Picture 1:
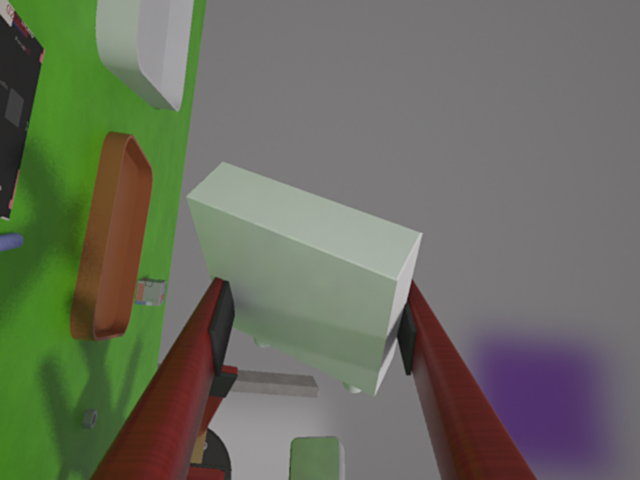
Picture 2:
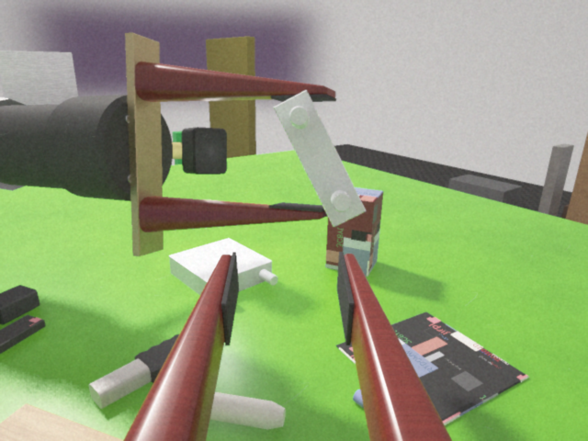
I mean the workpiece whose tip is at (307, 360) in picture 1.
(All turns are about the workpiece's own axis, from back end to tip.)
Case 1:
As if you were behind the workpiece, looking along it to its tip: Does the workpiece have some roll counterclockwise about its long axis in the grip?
No

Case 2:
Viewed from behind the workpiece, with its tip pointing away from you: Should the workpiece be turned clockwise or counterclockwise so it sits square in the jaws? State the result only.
Counterclockwise

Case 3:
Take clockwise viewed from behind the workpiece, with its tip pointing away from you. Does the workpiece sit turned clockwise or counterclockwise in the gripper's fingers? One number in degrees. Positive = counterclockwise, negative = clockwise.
-29
